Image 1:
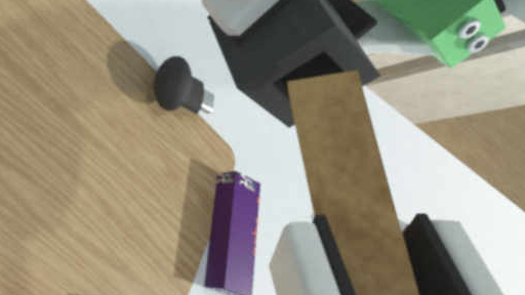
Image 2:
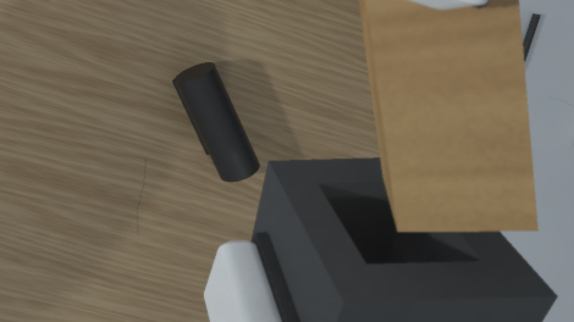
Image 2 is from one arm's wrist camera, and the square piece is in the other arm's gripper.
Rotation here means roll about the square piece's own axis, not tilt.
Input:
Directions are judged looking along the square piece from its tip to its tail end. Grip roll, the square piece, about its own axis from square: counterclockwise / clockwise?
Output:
clockwise

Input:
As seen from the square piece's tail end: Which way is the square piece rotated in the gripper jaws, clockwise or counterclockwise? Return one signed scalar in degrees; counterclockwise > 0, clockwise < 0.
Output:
20

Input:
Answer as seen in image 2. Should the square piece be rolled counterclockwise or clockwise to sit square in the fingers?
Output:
clockwise

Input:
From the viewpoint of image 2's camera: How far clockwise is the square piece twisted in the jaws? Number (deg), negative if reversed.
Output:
-20
